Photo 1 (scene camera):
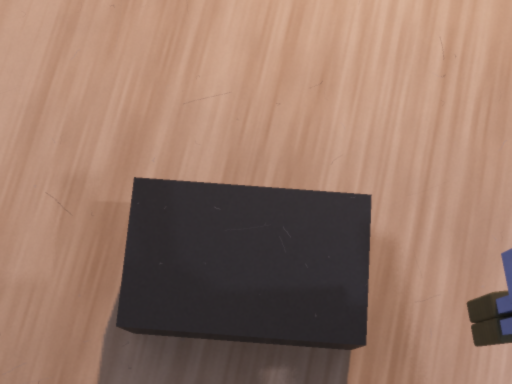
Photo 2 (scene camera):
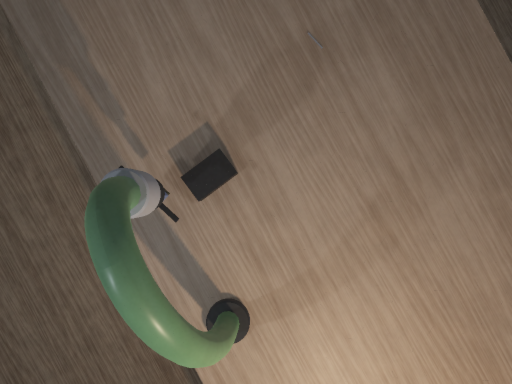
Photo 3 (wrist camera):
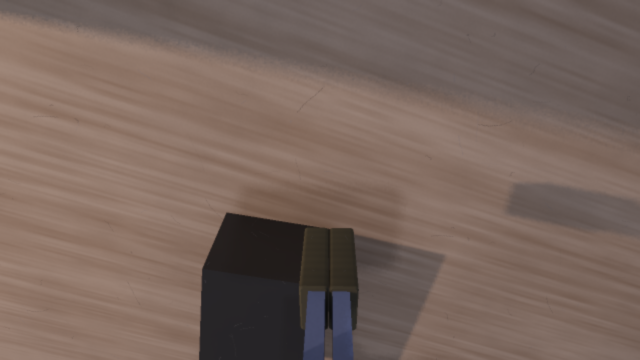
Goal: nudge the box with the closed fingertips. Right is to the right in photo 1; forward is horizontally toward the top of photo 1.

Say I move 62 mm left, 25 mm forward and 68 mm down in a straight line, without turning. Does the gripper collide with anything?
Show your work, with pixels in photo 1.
Path of the gripper's tip: (494, 321) to (304, 276)
Height above the table: 68 mm to -1 mm
After 48 mm, a finger hits the box at (368, 276).
Answer: Yes
